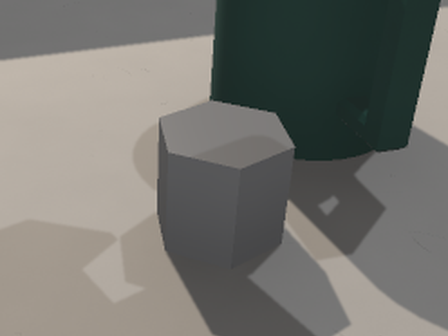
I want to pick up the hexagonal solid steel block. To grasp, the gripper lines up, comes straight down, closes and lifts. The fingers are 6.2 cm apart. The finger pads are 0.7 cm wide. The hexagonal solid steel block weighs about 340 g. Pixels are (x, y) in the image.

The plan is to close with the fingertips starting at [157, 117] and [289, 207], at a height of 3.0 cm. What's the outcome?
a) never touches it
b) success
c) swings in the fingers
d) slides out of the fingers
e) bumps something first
b
